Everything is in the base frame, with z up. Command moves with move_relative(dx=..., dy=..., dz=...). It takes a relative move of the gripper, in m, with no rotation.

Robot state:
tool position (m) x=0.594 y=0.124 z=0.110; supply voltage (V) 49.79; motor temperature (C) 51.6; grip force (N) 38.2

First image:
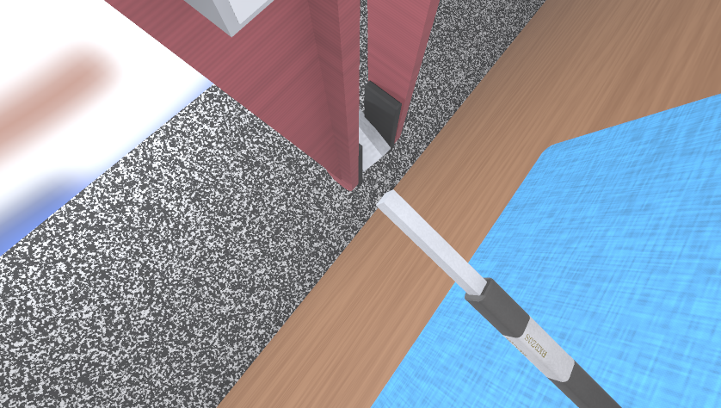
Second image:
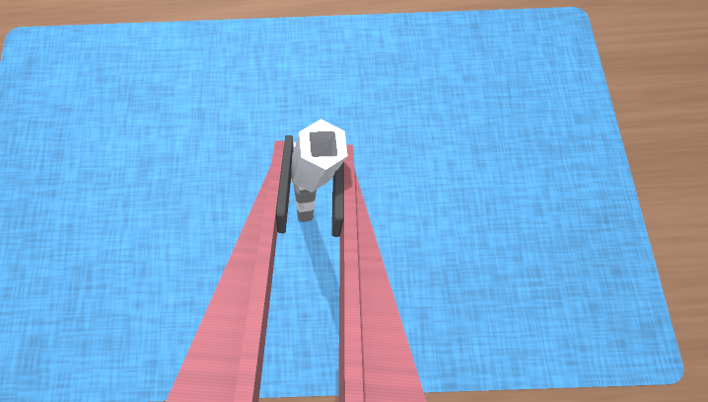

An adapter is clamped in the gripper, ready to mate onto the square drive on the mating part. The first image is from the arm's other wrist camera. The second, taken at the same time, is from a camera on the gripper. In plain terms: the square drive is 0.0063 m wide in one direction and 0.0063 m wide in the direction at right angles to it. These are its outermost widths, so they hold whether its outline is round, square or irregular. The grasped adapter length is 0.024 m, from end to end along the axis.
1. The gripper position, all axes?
x=0.594 y=0.124 z=0.110
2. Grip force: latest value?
38.2 N
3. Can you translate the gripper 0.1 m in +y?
move_relative(dx=0.000, dy=0.100, dz=0.000)
